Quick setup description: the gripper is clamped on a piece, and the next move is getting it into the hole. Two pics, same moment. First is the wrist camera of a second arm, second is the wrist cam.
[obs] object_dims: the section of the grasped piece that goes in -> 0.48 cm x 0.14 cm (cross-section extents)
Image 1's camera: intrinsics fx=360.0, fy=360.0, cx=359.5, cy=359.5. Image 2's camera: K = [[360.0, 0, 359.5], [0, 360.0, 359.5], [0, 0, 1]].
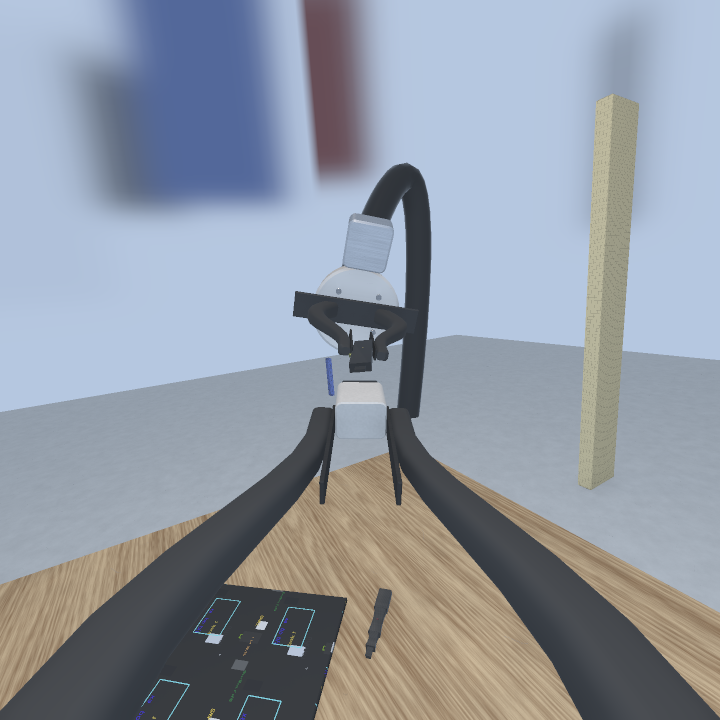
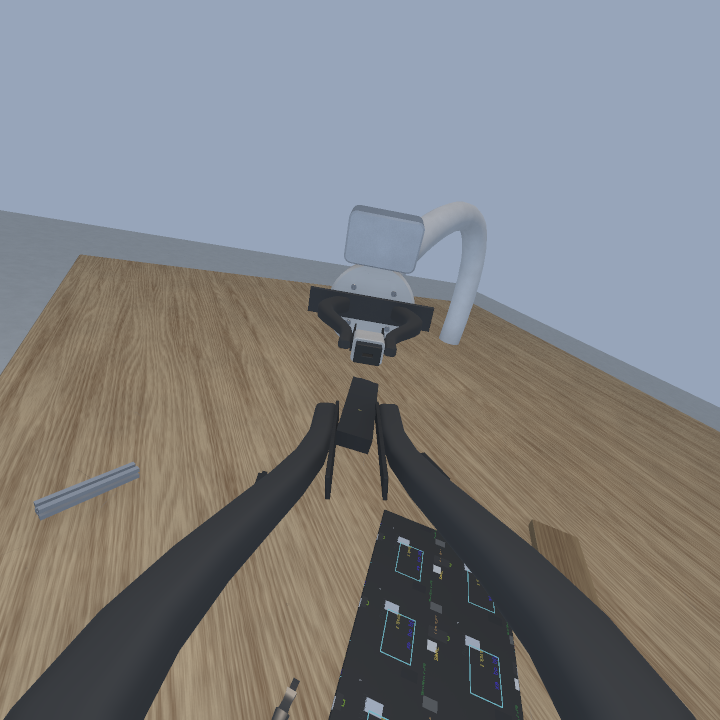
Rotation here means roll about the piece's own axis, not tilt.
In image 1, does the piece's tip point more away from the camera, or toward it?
Toward

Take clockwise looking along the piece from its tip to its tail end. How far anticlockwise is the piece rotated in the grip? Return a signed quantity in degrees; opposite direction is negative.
15
